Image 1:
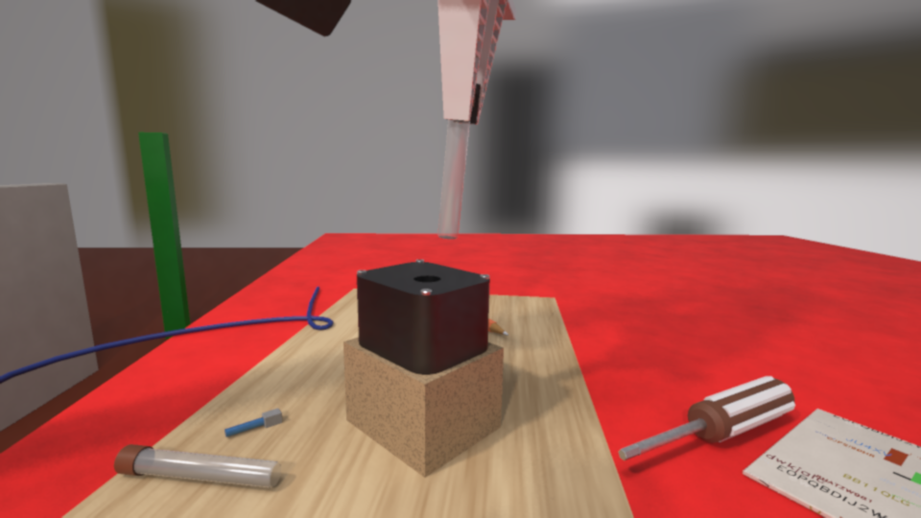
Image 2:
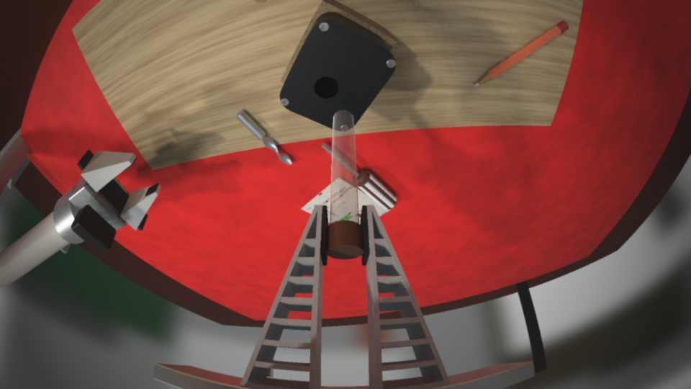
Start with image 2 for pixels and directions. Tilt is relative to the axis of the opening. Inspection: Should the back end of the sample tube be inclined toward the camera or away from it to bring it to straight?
The back end should be inclined 5° toward the camera.
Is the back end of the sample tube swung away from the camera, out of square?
Yes
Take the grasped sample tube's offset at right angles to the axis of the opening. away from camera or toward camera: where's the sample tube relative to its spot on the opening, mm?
away from camera, 8.2 mm
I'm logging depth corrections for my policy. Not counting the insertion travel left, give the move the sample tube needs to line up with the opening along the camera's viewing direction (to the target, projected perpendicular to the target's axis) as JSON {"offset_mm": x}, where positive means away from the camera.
{"offset_mm": -8.2}
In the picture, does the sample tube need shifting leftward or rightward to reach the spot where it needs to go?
It needs shifting leftward.
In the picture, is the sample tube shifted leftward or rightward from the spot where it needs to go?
It's shifted rightward.
